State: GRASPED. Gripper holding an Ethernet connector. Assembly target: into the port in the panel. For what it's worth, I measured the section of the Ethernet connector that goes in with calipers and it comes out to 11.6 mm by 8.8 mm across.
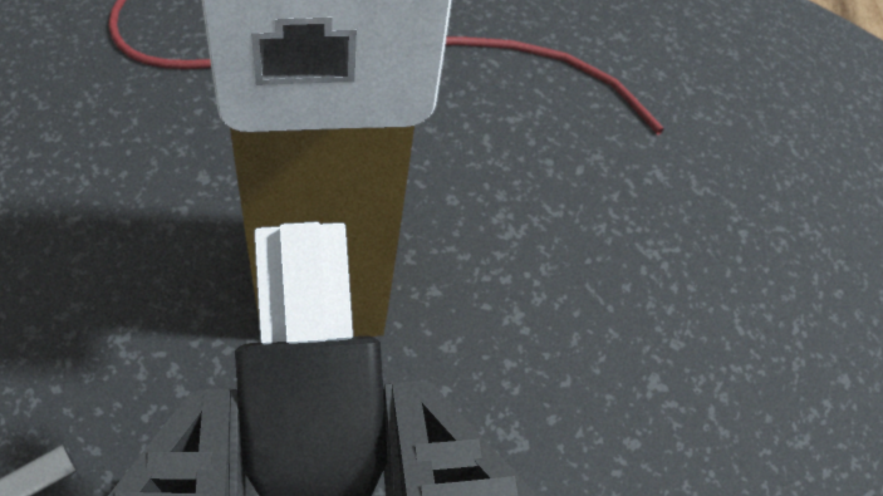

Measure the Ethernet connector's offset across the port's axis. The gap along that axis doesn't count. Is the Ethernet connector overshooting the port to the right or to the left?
left
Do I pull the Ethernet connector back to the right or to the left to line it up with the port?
right
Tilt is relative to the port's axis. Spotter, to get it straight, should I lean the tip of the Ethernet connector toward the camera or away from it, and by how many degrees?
Away from the camera, 30°
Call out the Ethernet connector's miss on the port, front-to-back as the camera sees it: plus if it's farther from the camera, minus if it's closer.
+13.0 mm
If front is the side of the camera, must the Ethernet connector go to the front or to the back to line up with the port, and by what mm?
To the front, 13.0 mm.
